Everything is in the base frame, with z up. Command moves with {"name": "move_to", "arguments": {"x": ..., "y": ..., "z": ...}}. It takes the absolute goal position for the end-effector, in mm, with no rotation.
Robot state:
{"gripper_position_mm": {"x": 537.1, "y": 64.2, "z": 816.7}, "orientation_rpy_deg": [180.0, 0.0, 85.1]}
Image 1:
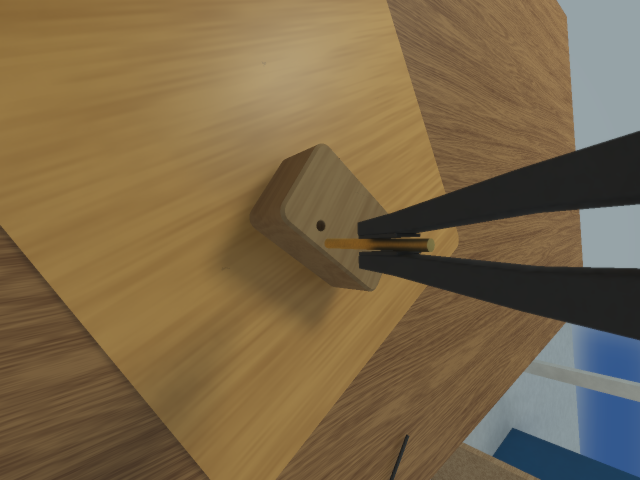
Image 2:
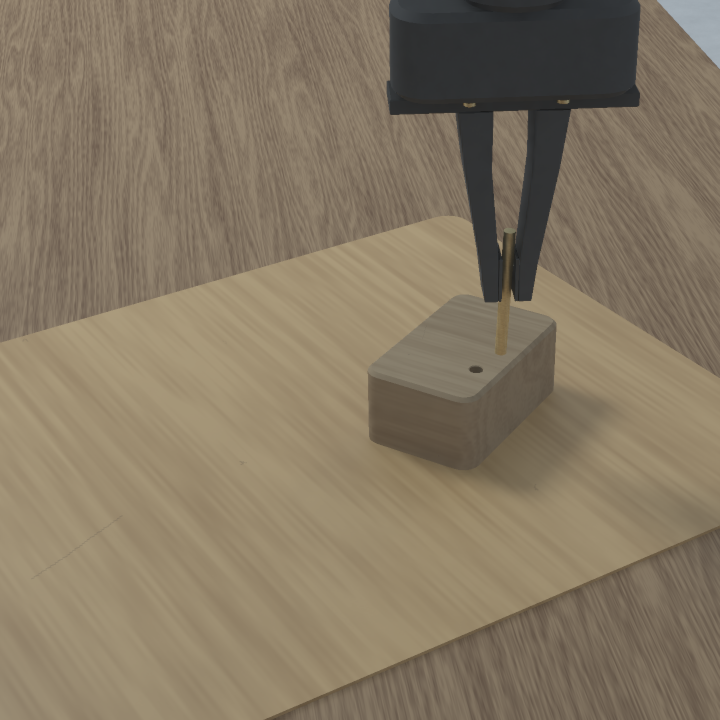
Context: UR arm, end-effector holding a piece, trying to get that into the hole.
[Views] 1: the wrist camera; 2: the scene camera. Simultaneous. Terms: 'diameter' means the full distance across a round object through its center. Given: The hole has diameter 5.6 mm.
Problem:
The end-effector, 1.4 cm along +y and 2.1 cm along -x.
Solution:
{"name": "move_to", "arguments": {"x": 516.1, "y": 78.2, "z": 816.7}}
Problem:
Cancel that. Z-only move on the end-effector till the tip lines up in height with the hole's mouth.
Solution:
{"name": "move_to", "arguments": {"x": 537.1, "y": 64.2, "z": 806.9}}
